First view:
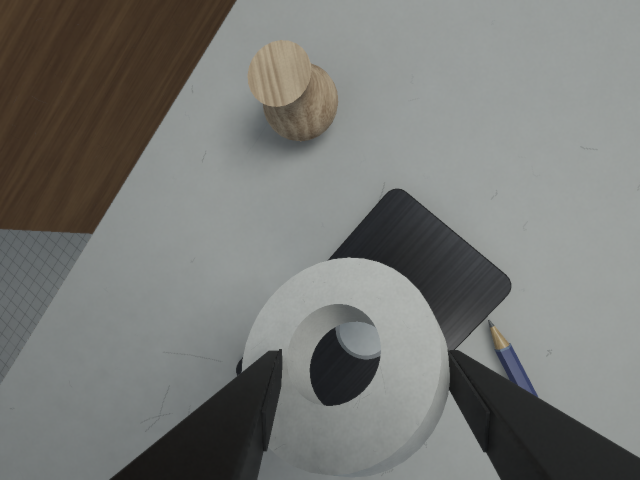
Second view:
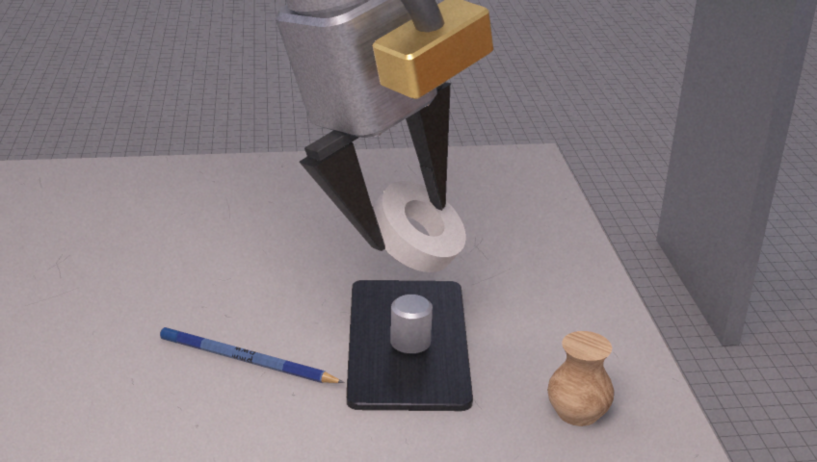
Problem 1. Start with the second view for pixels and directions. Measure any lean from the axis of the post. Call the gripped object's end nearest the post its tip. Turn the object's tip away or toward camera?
toward
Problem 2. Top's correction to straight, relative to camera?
13° away from the camera.
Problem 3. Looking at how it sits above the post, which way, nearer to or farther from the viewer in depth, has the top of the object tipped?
Toward the viewer
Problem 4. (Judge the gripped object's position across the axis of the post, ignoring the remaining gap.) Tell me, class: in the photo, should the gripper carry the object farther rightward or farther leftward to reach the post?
It should carry it farther rightward.
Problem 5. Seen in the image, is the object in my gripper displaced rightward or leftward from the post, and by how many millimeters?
Leftward, 1.5 mm
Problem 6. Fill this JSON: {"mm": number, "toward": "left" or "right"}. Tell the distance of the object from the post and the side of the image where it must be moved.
{"mm": 1.5, "toward": "right"}
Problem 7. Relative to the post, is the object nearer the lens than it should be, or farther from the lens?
Nearer
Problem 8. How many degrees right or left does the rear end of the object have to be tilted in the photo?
29° left.
